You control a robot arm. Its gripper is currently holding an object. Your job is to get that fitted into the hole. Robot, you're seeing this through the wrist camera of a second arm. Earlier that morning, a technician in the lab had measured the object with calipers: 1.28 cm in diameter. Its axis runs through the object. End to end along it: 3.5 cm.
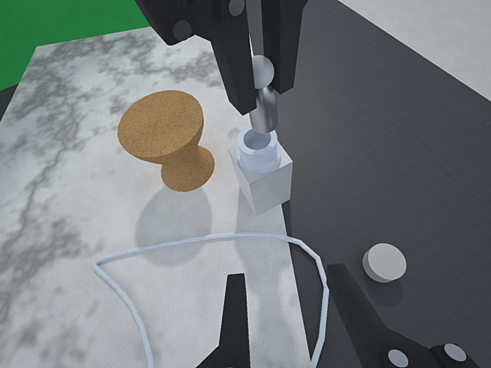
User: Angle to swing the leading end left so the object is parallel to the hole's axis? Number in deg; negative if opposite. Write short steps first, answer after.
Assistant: Leading end at (264, 123)
30 mm back along its center line: (258, 70)
If it were straight, that would be at (259, 67)
The difference has a component of 1.9 px left
At about 2.74 px/mm, that's 1.9 / 2.74 = 0.7 mm
Its tail end leans asin(0.7 / 30) = 1° that way, so its leading end points right
Final answer: +1
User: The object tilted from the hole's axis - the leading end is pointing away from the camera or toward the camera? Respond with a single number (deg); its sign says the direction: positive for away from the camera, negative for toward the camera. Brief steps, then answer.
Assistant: If it were straight, the object would be seen about 42° from end-on
It's seen about 40° from end-on
Its tail end leans 42 - 40 = 2° toward the camera, so its leading end points away from the camera
Final answer: +2
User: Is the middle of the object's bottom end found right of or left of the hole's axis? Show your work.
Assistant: Leading end at (264, 123), hole at (257, 138)
Gap along the axis ≈ 11.0 mm
Pushed straight in, it lands at (265, 137)
Its miss has a component of 8.6 px right
Scale that way ≈ 1.98 px/mm
Offset = 8.6 / 1.98 = 4.3 mm
Final answer: right
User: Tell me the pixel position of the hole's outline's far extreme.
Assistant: (256, 127)
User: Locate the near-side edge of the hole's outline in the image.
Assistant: (258, 149)
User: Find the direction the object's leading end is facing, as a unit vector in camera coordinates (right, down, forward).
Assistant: [0.13, 0.44, 0.89]
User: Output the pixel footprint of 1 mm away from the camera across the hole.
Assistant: 1.6
